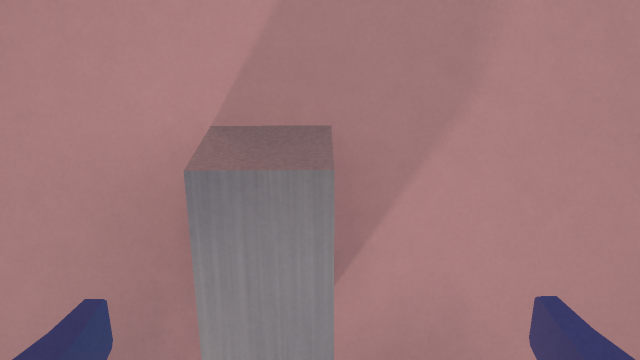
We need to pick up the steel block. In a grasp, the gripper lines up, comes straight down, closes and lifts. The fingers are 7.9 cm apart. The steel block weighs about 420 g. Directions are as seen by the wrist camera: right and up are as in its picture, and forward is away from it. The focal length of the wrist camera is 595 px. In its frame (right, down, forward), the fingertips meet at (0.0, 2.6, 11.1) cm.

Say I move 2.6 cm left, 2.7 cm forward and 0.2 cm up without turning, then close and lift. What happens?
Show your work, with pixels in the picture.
Open fingertips: (39, 285) and (379, 283)
Their height above the table: 3.1 cm
Way in: clear.
The fingers overlap it by 0.3 cm from their tips.
Width at the pads: 3.0 cm
Once gripped, the pads press on it head-on.
Weight: about 420 g
Center of mass: (269, 240), 0.4 cm horizontally from the middle of where it's gripped
The pads can hold that.
Answer: It's held firmly, and lifts cleanly.
